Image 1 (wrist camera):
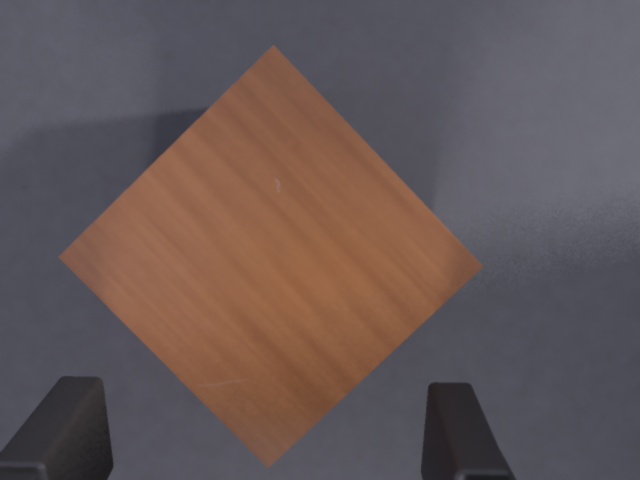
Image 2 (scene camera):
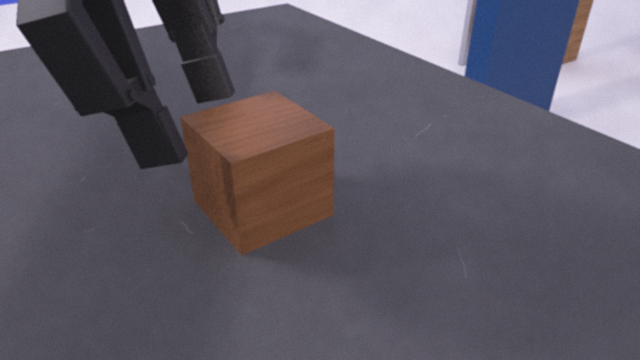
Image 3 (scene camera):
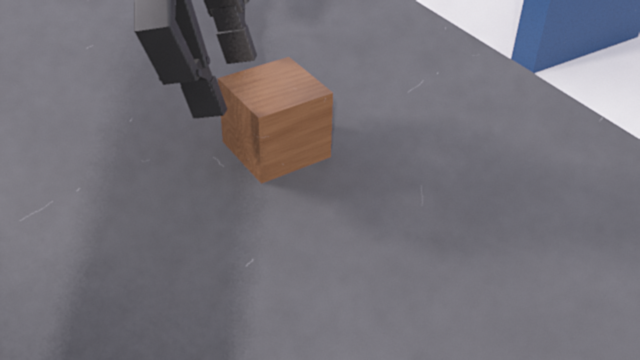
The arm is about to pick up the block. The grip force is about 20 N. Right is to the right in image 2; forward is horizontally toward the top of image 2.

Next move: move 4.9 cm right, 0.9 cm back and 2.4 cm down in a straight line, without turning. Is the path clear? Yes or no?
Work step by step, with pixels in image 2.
Path of the gripper's tip: (193, 126) to (292, 176)
Height above the table: 4.6 cm to 2.2 cm
After 1.6 cm, a finger hits the block at (221, 170).
Answer: No
